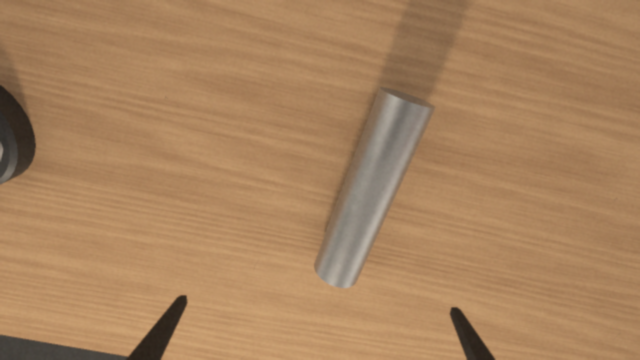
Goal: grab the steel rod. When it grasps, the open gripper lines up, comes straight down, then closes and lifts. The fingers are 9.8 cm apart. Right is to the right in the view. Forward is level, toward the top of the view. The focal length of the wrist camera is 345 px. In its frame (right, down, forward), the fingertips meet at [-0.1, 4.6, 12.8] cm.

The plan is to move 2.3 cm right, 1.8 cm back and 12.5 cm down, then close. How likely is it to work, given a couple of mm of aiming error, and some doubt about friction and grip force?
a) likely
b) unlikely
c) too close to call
c

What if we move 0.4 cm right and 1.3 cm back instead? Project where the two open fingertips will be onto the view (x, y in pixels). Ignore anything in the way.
[202, 324] and [455, 335]

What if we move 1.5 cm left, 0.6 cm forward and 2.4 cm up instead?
[105, 339] and [429, 354]

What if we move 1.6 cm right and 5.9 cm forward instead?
[208, 149] and [536, 162]
